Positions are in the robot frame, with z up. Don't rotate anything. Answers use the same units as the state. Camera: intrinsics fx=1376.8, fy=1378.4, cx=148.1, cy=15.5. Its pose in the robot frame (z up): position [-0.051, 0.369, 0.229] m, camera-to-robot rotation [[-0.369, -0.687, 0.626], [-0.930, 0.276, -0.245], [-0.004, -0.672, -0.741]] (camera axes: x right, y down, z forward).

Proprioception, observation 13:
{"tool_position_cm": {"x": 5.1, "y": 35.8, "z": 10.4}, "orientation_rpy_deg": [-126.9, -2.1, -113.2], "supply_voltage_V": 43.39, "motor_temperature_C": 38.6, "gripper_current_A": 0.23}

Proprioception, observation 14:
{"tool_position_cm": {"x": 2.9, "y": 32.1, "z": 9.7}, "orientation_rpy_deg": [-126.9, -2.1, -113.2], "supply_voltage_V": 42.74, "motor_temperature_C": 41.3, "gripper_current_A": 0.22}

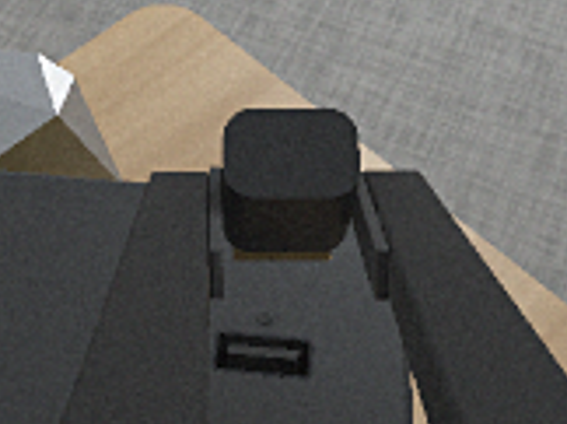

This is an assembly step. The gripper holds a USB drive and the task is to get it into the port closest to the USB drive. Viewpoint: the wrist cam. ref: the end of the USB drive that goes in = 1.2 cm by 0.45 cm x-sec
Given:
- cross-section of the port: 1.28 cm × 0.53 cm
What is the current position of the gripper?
{"x": 2.9, "y": 32.1, "z": 9.7}
